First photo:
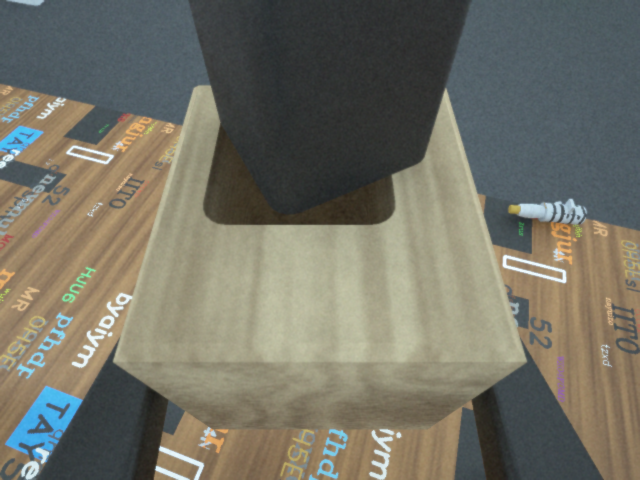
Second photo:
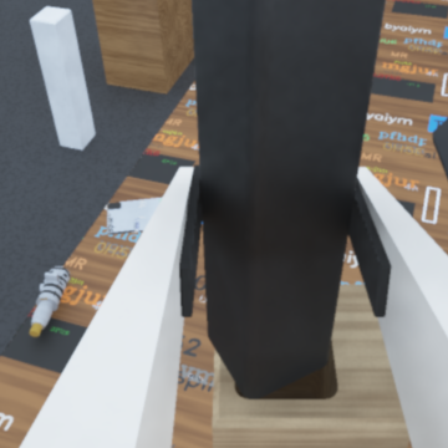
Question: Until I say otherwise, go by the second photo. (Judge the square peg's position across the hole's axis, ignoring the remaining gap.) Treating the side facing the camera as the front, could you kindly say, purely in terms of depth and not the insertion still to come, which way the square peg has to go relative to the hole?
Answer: Toward the front
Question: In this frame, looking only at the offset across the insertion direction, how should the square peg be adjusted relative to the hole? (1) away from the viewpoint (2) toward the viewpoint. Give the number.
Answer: 2
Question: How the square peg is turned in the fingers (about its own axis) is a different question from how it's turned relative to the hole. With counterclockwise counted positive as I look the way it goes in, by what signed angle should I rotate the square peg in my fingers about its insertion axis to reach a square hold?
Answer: -28°
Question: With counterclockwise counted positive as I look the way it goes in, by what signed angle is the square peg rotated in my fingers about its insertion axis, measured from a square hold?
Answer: 28°
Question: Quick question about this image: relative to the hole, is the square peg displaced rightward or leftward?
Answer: It's displaced leftward.
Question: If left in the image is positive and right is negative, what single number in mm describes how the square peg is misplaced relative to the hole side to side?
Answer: +5 mm
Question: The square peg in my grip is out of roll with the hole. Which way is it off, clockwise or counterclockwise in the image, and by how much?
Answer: Counterclockwise, by 28°.
